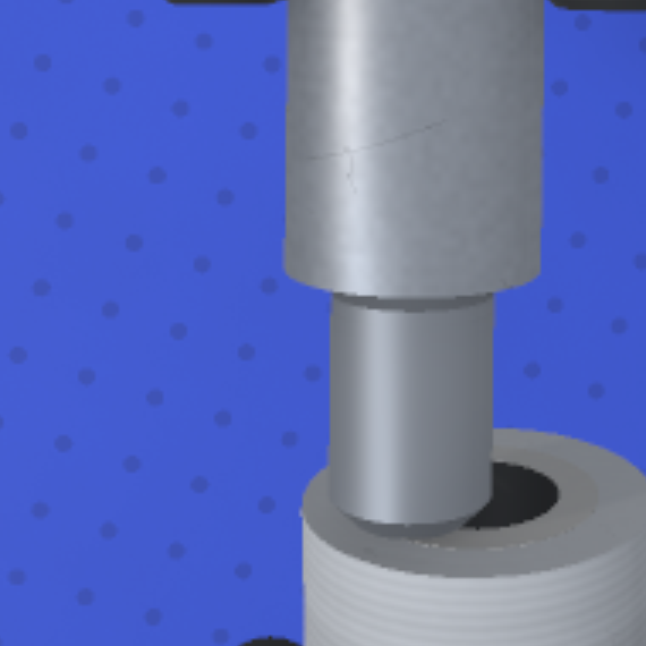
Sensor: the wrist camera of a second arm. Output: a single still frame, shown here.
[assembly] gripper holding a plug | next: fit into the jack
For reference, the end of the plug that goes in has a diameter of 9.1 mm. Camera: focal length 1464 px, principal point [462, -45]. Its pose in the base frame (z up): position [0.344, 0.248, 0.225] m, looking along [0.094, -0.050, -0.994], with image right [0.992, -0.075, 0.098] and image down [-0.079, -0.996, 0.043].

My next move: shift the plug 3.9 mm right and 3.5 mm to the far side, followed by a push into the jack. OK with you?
No. Swing the plug's rear end 3° to the near side, pivoting on its tip. Then make that move, and slide it straight in.
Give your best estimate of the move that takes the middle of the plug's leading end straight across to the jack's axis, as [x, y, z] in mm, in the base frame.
[4.2, -0.2, -3.2]
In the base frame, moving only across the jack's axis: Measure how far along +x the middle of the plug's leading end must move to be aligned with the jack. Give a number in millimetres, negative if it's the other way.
4.2
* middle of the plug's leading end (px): [409, 516]
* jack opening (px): [477, 493]
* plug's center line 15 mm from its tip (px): [413, 249]
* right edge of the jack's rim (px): [559, 491]
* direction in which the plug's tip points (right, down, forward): [-0.01, 1.00, 0.01]
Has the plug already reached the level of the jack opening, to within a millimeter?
yes
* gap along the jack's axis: 0.3 mm
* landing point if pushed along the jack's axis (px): [409, 522]
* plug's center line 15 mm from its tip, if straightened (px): [403, 252]
